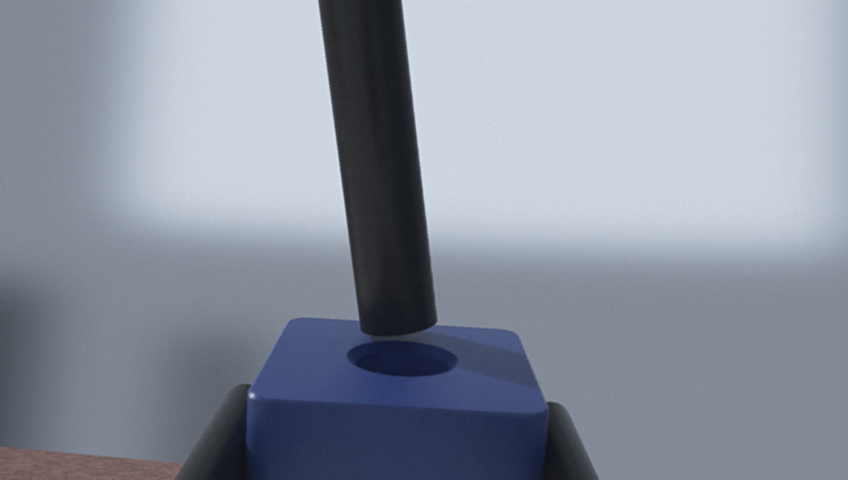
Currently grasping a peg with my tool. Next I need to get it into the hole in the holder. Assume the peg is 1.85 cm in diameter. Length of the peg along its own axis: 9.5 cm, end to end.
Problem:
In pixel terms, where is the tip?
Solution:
[399, 324]

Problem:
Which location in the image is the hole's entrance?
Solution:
[402, 357]

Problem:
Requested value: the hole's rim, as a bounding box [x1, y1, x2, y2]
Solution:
[355, 343, 449, 373]

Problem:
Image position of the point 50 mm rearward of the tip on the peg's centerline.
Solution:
[373, 112]

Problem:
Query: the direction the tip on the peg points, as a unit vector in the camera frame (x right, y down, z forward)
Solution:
[0.11, 0.98, 0.19]

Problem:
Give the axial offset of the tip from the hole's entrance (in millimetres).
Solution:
3 mm

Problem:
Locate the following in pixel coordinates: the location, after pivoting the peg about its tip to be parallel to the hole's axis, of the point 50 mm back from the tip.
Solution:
[412, 111]

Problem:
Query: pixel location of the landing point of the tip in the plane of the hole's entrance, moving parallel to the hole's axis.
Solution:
[398, 336]

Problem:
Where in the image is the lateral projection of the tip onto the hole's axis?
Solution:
[403, 344]

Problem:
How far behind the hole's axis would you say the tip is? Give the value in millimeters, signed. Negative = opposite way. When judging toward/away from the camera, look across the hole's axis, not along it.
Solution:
15

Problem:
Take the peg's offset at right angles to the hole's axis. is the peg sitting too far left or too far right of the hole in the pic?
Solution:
too far left

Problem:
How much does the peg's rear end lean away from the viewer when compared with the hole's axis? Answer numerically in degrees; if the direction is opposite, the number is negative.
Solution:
0

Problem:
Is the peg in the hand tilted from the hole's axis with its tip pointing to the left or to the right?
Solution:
Right

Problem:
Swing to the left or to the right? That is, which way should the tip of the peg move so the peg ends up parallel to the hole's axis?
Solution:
Left
